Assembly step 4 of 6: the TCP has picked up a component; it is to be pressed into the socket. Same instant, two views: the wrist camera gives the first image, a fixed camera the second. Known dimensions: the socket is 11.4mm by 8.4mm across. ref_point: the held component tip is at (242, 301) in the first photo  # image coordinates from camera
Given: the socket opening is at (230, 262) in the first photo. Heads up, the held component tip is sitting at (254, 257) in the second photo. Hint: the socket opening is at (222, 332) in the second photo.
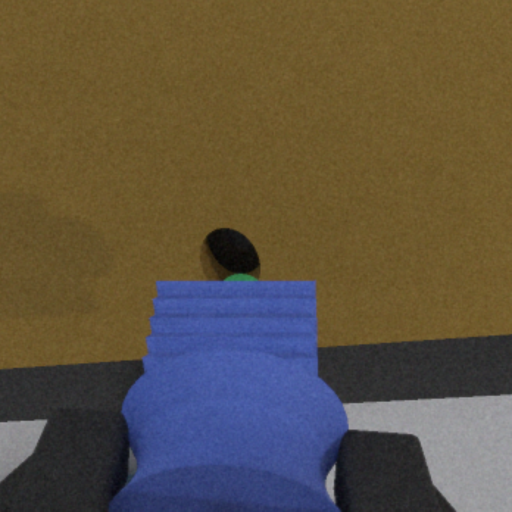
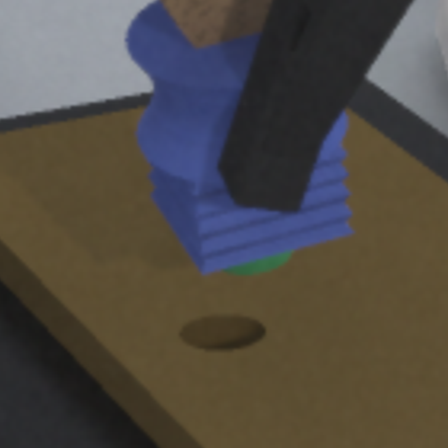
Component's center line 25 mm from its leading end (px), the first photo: (231, 474)
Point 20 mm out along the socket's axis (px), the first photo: (205, 353)
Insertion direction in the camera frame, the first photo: [0.15, -0.44, 0.89]
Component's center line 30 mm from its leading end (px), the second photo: (233, 51)
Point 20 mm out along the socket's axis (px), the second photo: (229, 189)
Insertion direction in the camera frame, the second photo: [0.00, 0.96, 0.29]
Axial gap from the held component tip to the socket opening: 12.2 mm
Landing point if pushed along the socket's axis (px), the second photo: (249, 344)
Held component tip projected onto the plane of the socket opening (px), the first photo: (254, 249)
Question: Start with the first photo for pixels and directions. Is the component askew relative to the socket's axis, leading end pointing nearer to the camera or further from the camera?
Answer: Nearer
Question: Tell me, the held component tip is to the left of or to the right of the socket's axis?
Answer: Right
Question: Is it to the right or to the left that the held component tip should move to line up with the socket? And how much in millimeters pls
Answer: Left, 2.8 mm
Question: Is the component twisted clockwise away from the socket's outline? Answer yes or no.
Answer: Yes
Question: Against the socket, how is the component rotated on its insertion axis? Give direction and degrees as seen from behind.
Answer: Clockwise 9°
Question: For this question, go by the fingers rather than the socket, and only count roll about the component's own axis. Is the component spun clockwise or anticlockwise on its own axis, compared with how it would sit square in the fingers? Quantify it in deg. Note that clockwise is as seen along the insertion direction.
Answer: Anticlockwise, 6 deg
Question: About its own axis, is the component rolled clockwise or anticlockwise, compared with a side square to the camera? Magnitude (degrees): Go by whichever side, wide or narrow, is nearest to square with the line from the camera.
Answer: Anticlockwise, 6 deg
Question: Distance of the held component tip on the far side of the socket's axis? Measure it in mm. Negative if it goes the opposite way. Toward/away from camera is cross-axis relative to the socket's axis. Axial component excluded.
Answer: -3.1
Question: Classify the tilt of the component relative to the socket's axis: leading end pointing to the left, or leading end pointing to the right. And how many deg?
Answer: Left, 7 deg
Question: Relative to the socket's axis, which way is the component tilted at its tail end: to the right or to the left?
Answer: Right
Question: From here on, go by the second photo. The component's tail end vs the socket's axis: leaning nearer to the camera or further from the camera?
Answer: Nearer
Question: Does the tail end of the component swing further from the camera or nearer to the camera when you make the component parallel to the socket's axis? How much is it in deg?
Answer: Further, 8 deg
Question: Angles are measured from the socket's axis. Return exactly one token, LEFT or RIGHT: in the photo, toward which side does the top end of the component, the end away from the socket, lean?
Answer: LEFT
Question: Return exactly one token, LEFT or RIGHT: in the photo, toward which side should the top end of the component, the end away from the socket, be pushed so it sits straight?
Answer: RIGHT
